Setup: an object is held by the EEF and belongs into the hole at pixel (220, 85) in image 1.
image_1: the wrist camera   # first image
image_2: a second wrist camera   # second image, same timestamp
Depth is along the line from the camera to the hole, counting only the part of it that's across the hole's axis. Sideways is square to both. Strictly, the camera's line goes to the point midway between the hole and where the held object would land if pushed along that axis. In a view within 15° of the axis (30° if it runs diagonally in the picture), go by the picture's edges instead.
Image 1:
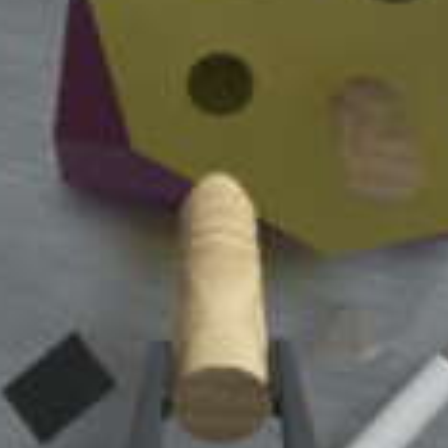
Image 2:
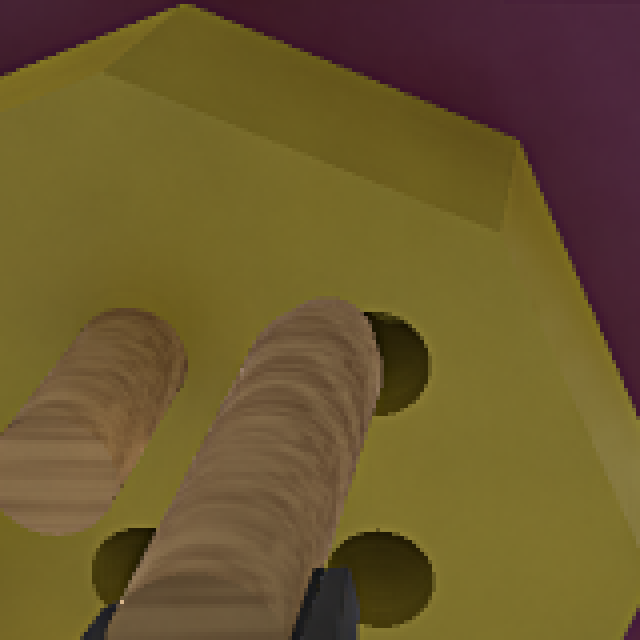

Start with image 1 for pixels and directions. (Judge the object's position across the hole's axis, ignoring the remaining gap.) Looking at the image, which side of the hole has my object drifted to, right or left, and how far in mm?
Left, 1.5 mm
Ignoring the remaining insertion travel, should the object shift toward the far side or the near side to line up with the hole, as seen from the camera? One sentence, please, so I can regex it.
It should shift toward the near side.
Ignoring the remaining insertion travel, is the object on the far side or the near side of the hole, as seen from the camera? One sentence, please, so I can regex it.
It is on the far side.
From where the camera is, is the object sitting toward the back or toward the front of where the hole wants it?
back
